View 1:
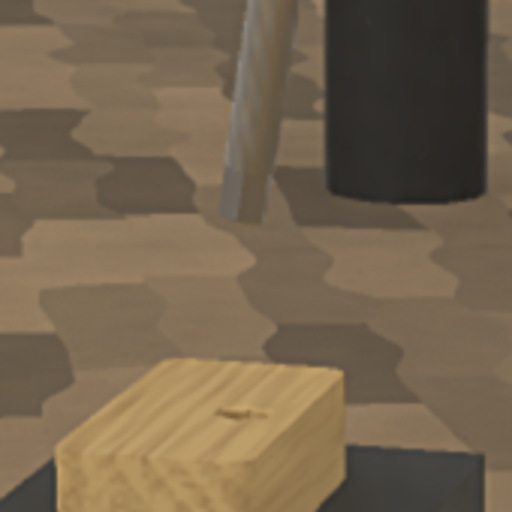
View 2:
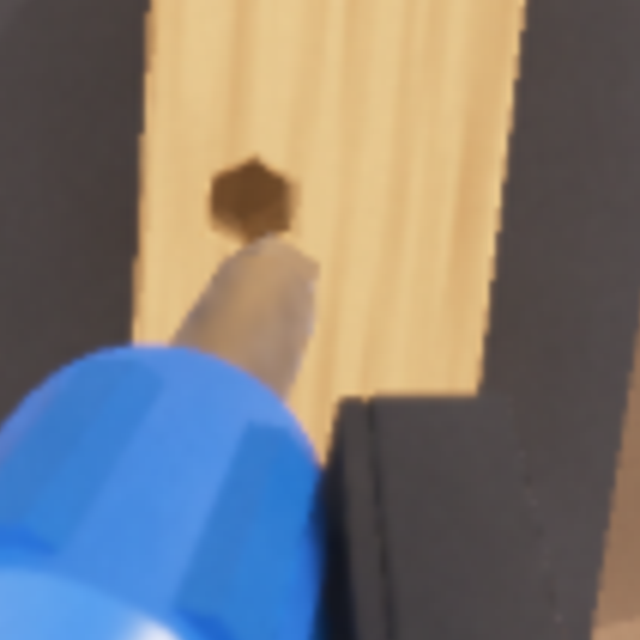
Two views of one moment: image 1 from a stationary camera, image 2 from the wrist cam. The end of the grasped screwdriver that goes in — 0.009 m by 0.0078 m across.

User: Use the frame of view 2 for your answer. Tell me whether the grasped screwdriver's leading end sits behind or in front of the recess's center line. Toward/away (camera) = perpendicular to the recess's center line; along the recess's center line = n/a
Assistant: in front
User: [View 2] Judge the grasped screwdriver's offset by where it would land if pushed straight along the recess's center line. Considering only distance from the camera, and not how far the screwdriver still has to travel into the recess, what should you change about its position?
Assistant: Move it farther from the camera
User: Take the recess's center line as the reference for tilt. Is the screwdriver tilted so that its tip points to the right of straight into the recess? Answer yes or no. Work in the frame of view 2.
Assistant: yes
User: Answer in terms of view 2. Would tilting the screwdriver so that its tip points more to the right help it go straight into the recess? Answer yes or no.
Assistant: no
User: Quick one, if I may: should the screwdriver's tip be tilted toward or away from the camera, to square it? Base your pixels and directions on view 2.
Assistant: Toward
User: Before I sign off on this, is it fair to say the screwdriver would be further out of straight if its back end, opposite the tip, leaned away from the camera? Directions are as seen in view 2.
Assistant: No
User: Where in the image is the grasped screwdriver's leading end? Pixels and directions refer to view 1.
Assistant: (241, 218)
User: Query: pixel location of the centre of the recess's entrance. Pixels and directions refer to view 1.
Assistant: (243, 412)
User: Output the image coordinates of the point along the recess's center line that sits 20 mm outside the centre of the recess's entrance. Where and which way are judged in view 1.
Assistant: (241, 304)
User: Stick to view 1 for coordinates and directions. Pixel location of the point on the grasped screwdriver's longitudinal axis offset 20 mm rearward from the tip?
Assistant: (257, 112)
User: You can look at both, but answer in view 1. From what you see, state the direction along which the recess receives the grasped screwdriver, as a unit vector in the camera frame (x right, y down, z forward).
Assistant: [-0.05, 0.94, 0.33]
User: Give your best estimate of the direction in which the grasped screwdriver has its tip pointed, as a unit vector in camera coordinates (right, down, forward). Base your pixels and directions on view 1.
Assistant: [-0.24, 0.86, 0.45]
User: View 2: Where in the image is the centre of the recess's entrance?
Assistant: (251, 207)
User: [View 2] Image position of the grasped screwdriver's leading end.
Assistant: (270, 286)
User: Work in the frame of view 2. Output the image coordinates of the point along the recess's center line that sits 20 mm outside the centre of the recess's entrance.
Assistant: (267, 273)
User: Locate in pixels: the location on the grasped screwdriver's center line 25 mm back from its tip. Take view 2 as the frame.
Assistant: (235, 358)
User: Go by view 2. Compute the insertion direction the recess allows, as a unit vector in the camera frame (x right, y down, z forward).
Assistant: [0.00, -0.37, 0.93]
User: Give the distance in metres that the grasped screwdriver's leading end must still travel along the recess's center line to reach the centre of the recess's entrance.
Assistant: 0.0367 m
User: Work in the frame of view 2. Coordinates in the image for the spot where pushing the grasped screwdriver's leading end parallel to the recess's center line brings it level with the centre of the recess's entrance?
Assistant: (239, 161)
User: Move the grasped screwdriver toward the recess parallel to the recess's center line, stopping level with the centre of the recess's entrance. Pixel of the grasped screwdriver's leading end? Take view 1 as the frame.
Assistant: (244, 419)
